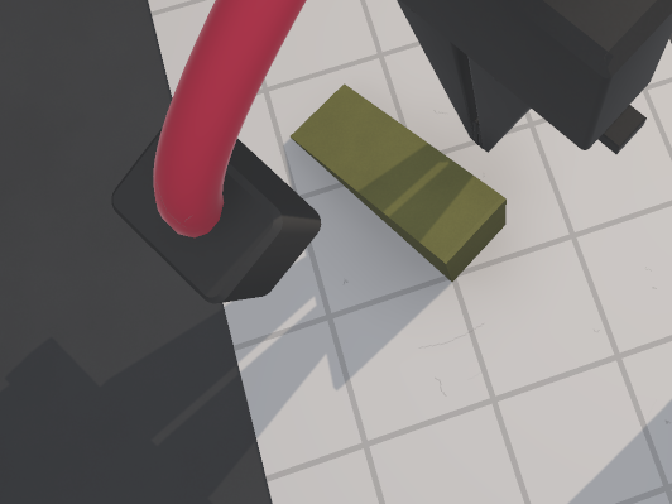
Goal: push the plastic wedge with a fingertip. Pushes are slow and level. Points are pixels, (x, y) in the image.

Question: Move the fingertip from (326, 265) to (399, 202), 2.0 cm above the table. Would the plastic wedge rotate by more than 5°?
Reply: No
